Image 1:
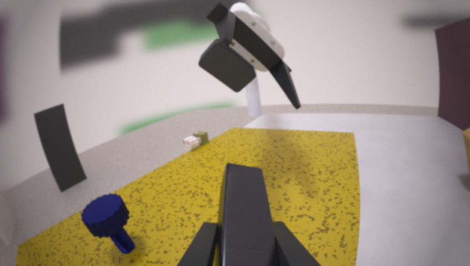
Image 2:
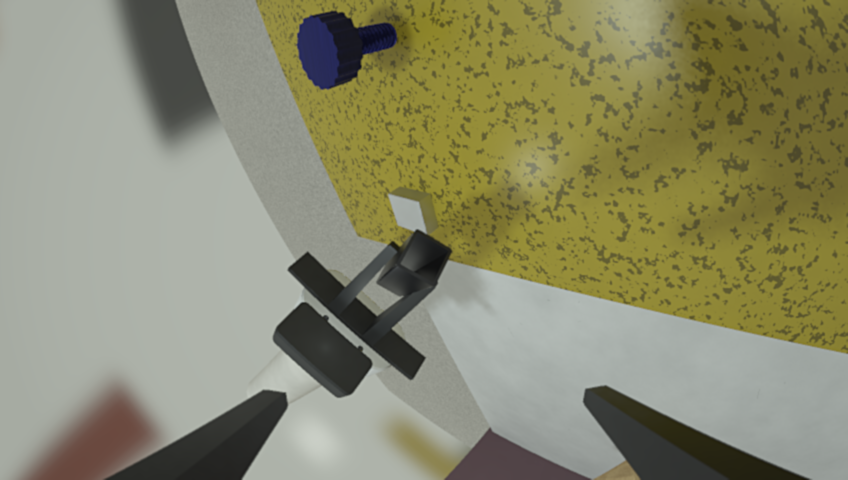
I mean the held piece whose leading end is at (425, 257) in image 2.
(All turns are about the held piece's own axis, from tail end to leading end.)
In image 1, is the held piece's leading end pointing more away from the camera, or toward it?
Away
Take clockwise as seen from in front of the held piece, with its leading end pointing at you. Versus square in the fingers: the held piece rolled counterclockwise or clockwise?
Counterclockwise
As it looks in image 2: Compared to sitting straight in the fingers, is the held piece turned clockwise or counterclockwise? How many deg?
Counterclockwise, 13°
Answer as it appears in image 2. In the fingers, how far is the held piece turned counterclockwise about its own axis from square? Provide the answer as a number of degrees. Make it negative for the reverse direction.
13
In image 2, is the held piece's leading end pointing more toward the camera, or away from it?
Toward
